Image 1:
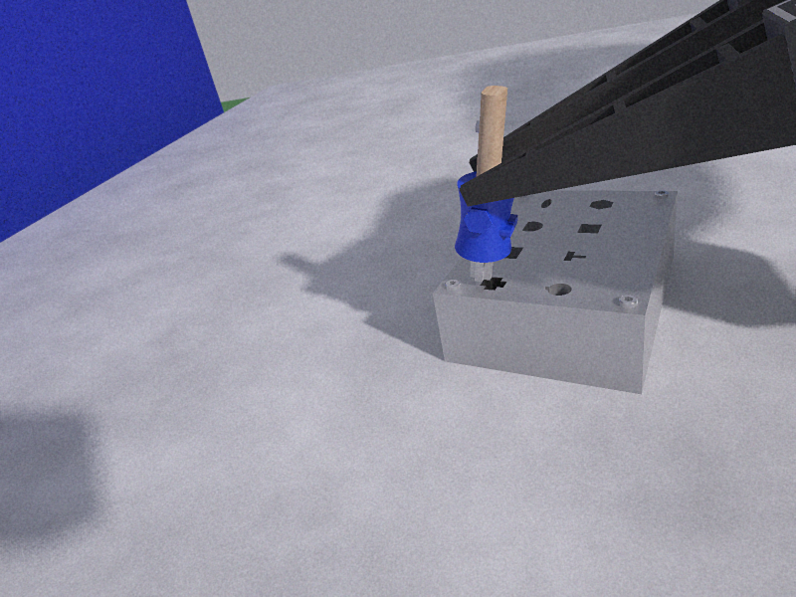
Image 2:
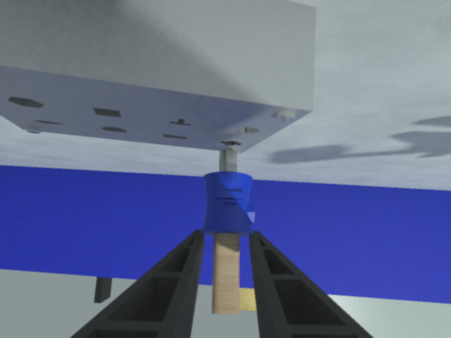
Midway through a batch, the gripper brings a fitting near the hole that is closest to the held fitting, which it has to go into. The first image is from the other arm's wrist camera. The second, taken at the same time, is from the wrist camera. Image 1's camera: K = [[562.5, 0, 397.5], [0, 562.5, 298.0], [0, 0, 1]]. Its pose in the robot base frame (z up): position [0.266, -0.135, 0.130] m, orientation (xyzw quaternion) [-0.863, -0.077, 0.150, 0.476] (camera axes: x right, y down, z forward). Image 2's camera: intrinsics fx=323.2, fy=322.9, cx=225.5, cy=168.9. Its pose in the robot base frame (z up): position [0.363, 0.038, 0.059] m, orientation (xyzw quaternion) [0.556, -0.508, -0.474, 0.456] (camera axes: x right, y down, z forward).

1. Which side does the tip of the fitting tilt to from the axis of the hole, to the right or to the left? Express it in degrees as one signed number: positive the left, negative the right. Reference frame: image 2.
2
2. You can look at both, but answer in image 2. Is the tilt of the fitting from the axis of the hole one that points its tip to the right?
no
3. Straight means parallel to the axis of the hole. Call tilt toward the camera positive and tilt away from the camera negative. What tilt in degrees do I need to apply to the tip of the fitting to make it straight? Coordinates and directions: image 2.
+10°
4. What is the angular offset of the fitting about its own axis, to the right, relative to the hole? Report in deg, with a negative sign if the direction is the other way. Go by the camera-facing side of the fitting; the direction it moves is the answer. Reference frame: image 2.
-6
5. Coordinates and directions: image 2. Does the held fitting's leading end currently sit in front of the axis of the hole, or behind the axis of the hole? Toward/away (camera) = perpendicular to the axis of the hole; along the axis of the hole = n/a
behind
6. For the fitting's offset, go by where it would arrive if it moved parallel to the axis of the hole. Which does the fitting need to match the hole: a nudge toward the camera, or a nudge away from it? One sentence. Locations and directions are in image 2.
It needs a nudge toward the camera.
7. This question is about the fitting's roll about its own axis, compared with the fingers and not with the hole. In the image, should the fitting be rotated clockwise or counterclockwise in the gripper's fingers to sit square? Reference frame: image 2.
counterclockwise
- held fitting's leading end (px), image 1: (480,276)
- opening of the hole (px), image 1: (493,283)
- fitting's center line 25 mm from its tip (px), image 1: (485,212)
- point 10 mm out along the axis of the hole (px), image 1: (490,258)
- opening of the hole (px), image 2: (231,143)
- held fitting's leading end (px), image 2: (228,150)
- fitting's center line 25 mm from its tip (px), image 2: (227,209)
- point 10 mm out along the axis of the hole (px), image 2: (229,167)
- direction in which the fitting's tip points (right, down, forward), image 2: [0.02, -0.95, 0.31]
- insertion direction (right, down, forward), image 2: [0.06, -0.99, 0.14]
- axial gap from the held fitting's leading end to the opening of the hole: 2.4 mm
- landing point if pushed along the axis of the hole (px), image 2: (228,145)
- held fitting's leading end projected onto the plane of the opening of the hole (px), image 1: (481,282)
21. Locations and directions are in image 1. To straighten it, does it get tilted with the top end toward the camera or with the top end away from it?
Top away
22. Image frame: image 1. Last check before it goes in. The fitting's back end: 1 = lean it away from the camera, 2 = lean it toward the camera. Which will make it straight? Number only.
1
